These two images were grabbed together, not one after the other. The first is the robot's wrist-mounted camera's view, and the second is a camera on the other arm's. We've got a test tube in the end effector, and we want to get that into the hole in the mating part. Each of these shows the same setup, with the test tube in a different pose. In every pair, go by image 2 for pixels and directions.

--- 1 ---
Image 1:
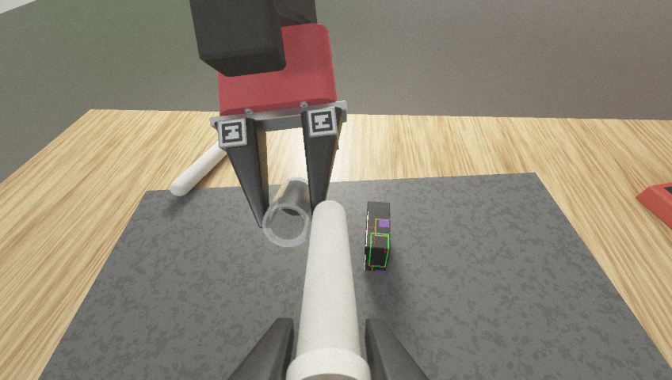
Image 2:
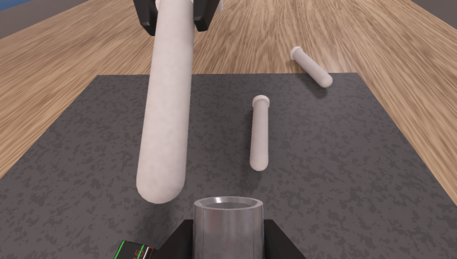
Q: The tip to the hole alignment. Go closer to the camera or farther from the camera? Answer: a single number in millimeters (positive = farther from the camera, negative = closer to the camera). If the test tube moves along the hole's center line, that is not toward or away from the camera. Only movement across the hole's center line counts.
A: 3
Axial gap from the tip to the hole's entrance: 1 mm

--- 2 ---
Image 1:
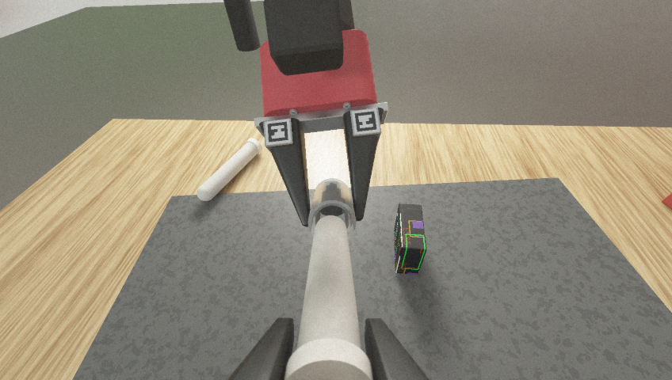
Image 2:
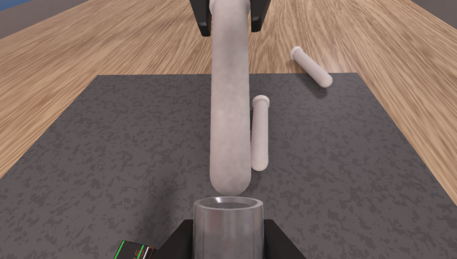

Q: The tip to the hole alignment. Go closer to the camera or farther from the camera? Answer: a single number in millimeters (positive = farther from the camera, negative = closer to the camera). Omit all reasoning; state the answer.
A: 0
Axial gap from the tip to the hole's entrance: 2 mm

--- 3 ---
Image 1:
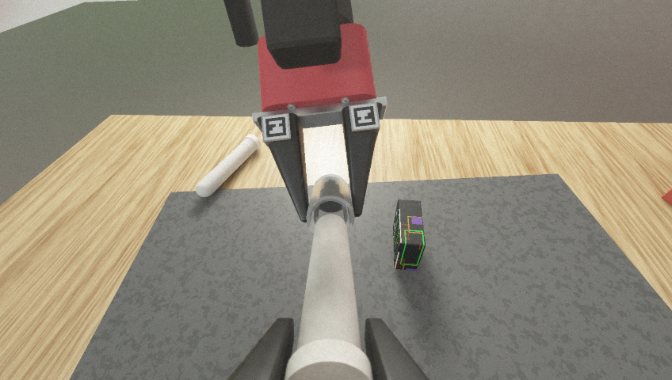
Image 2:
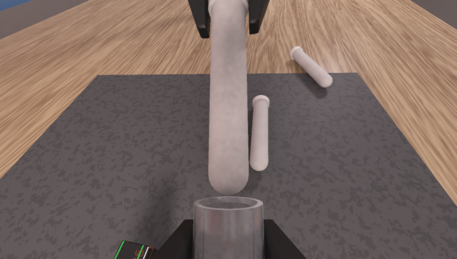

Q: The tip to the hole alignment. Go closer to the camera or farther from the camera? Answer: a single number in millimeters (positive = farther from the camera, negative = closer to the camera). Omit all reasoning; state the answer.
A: -2
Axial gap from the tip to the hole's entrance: 3 mm

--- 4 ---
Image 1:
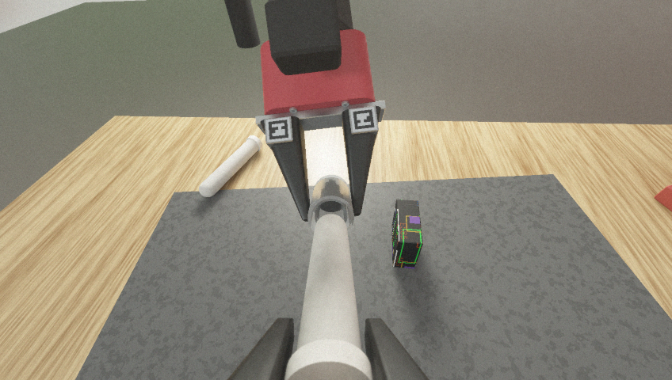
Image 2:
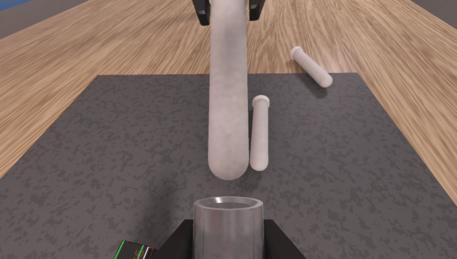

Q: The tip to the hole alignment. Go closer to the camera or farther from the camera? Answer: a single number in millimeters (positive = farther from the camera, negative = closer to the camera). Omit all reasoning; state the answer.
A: 0
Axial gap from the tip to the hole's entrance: 9 mm
